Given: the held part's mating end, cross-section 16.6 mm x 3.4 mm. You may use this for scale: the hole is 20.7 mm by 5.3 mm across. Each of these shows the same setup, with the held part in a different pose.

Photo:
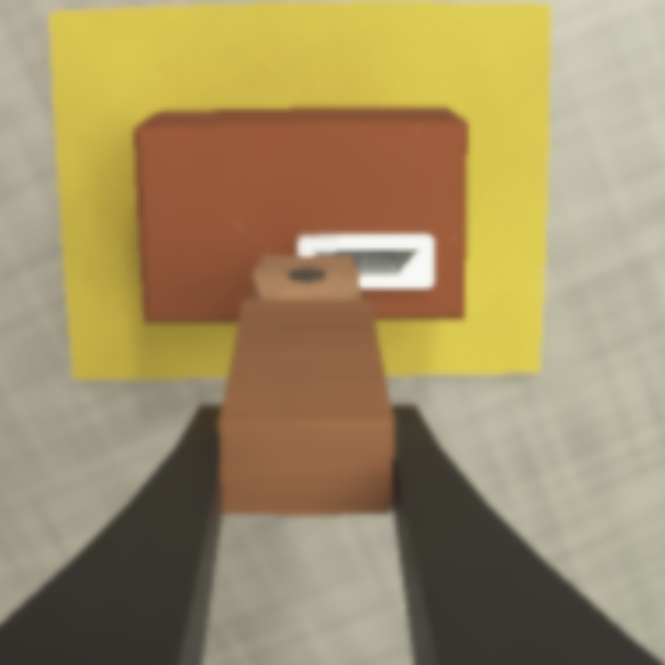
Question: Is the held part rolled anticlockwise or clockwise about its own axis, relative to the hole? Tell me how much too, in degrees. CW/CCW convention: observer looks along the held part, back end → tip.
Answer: 1 degree clockwise
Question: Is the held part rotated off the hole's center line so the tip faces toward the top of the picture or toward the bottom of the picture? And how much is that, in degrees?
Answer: 1 degree up
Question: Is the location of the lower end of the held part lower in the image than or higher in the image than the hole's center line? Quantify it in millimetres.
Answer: 0 mm
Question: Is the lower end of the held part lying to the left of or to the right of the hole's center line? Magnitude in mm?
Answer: 11 mm left
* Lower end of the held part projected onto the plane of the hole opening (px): (307, 262)
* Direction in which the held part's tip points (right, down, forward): [0.00, -0.32, 0.95]

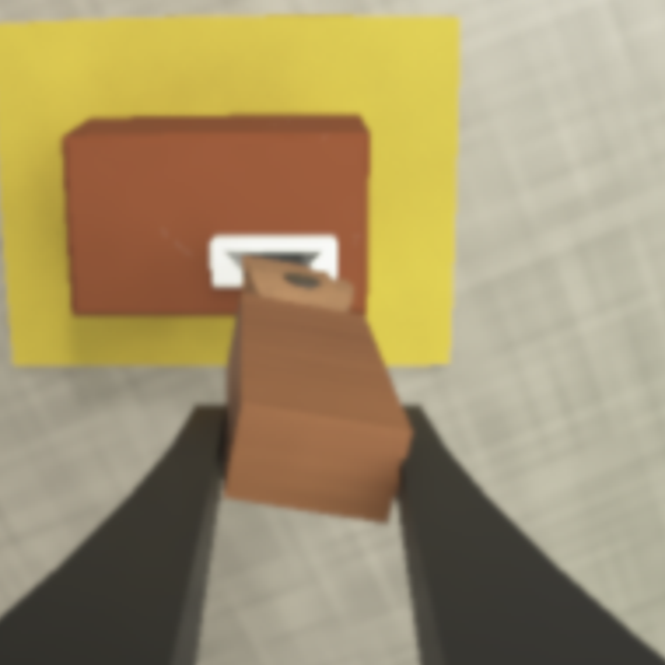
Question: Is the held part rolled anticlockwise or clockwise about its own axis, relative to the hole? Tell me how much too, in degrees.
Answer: 12 degrees clockwise
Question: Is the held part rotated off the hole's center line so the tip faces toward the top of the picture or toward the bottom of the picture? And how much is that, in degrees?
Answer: 1 degree down
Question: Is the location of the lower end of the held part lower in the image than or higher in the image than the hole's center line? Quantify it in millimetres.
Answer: 3 mm higher
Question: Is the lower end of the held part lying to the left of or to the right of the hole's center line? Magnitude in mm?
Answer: 2 mm right
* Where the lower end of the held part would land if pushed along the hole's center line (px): (284, 249)
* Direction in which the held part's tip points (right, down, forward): [-0.06, -0.30, 0.95]
